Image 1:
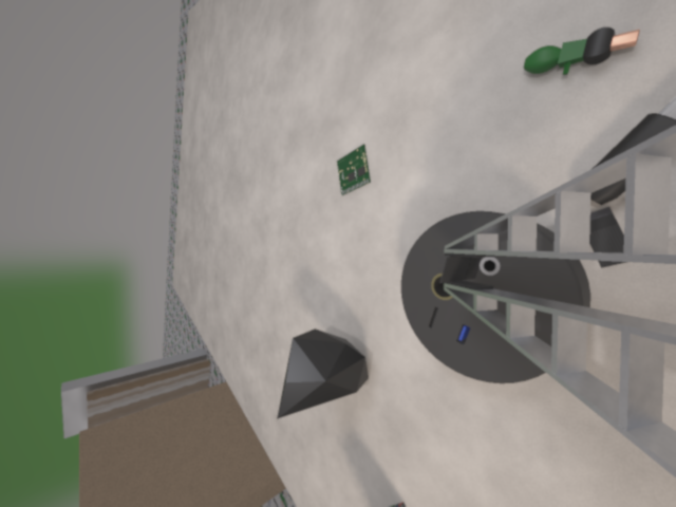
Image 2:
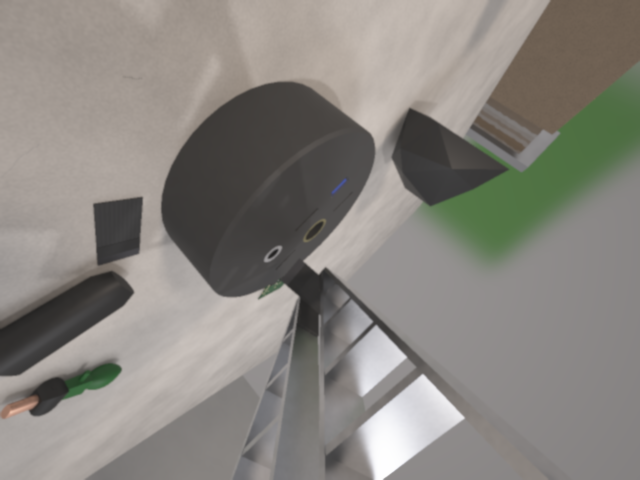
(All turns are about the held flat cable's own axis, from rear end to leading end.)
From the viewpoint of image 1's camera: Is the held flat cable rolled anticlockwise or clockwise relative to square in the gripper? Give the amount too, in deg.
Clockwise, 17°
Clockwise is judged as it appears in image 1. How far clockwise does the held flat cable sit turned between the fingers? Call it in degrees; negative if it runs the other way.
17
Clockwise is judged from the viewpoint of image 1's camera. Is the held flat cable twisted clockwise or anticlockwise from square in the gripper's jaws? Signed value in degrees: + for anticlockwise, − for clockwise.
-17
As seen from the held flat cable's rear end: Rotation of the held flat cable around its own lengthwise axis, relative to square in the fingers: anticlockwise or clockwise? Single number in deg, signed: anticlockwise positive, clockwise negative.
-17
